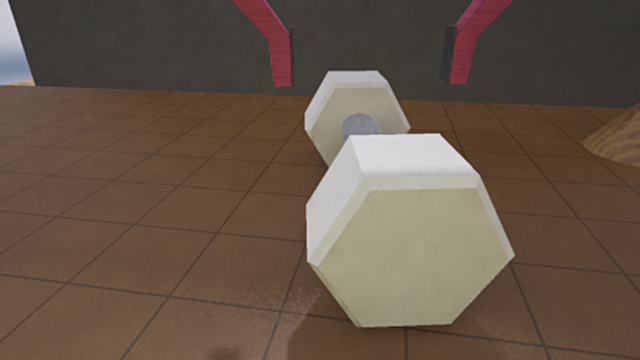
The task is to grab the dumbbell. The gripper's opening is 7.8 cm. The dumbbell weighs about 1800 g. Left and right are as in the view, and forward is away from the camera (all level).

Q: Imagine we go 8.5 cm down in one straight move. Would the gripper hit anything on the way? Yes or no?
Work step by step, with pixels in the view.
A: Path of the gripper's tip: (369, 82) to (362, 221)
Height above the table: 7.4 cm to -1.1 cm
After 7.5 cm, a finger hits the table at (431, 209).
Answer: Yes
